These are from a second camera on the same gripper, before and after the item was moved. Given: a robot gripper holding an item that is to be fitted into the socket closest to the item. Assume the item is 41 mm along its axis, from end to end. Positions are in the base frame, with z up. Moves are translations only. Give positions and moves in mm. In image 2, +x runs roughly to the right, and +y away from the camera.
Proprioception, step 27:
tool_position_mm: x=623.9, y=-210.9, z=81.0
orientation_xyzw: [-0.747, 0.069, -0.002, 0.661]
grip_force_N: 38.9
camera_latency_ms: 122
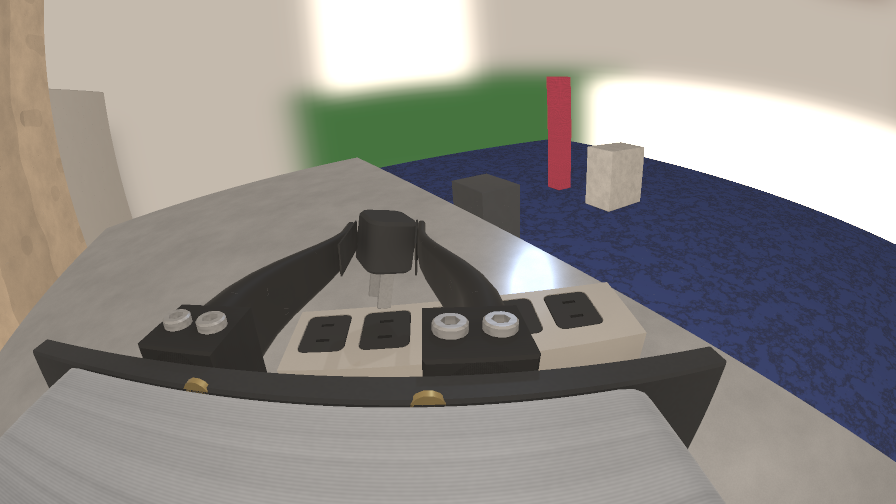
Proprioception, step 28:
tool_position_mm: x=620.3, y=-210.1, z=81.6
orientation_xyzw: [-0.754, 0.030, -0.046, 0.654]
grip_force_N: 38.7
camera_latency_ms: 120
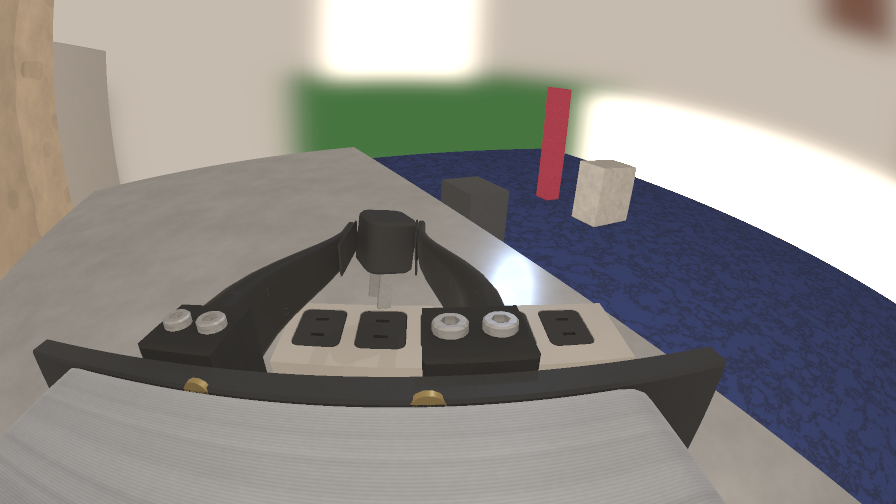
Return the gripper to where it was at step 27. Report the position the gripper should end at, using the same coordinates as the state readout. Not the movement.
x=623.9, y=-210.9, z=81.0
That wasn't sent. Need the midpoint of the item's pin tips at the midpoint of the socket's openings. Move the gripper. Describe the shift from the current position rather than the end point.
x=0.3, y=1.5, z=-17.1
